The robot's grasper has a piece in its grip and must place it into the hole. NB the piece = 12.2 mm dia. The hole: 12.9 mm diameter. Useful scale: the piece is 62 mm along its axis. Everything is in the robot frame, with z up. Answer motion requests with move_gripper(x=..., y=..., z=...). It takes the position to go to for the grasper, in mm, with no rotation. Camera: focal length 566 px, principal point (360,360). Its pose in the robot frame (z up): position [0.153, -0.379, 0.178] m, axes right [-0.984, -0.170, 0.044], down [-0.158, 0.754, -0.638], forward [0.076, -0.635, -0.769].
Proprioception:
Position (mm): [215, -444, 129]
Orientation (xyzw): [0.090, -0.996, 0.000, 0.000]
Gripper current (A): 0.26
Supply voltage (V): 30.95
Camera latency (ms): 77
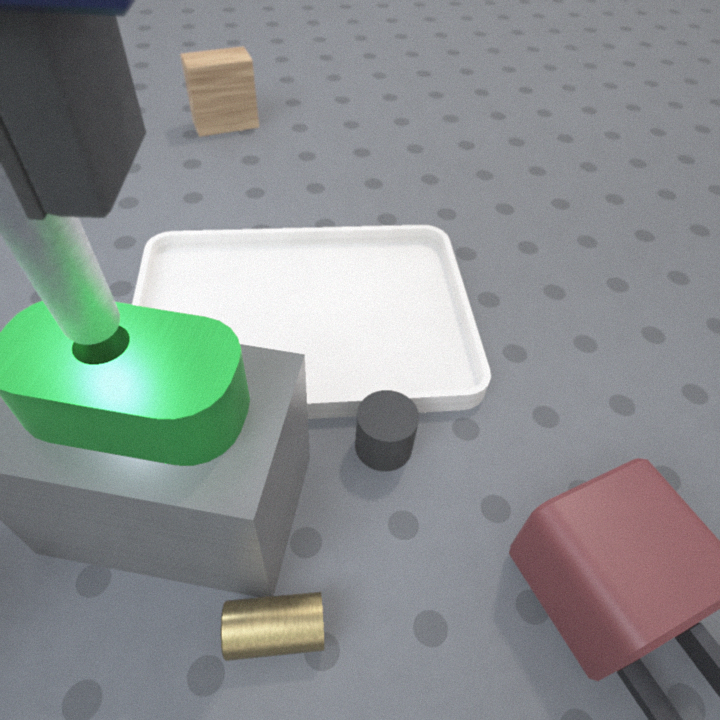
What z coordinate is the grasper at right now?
129
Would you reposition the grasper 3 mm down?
move_gripper(x=215, y=-444, z=126)
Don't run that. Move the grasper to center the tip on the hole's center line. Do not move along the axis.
move_gripper(x=215, y=-444, z=129)
